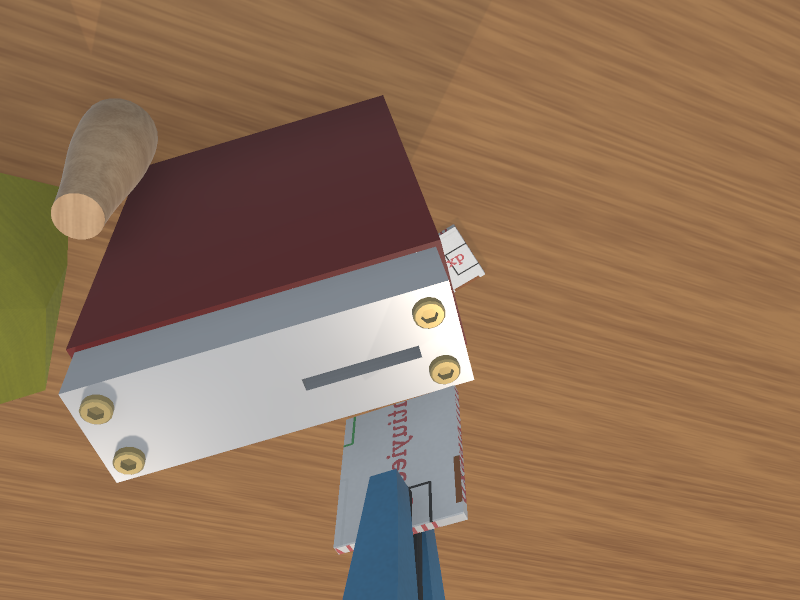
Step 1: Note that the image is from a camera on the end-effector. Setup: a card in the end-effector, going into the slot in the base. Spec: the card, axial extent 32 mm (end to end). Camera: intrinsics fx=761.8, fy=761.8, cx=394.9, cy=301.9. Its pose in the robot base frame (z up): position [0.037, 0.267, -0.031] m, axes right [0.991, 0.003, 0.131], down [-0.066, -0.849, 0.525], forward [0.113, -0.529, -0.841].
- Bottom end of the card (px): (401, 405)
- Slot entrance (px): (362, 368)
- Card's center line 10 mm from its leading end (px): (400, 440)
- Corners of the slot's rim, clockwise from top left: (301, 379), (418, 345), (422, 357), (306, 390)
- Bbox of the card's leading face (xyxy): [346, 384, 458, 425]
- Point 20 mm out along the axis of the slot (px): (372, 433)
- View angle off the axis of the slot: 37 degrees
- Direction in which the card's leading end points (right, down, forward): [0.02, -0.57, 0.82]
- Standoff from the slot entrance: 6.3 mm
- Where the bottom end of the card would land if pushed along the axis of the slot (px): (397, 386)
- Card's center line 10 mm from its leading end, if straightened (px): (408, 438)

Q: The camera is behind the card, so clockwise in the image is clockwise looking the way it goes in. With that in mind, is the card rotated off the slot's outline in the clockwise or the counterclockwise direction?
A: It's rotated off in the counterclockwise direction.

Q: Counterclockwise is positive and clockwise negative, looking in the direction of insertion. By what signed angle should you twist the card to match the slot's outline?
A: -10°

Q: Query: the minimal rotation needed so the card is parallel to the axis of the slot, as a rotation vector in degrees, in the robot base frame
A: [-3, 8, 0]

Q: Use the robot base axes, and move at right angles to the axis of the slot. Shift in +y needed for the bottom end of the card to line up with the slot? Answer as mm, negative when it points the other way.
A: 5.5

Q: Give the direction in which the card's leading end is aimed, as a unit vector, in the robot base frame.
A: [0.15, 0.05, -0.99]

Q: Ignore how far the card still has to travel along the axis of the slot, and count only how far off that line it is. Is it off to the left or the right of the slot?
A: right

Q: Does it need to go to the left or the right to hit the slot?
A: left

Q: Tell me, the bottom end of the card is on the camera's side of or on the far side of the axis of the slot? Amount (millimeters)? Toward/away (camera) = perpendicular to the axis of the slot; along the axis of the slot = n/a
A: 6.4 mm to the far side

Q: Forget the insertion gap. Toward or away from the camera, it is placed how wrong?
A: Too far away from the camera

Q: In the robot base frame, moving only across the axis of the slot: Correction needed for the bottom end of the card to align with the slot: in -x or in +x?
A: -x

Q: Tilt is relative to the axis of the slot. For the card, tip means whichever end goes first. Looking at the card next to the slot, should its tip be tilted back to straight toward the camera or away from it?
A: Its tip should be tilted back away from the camera.

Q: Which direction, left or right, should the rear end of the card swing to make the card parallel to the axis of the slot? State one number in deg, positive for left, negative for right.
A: -9

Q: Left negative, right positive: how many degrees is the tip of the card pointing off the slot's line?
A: 9°
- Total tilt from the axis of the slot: 9 degrees
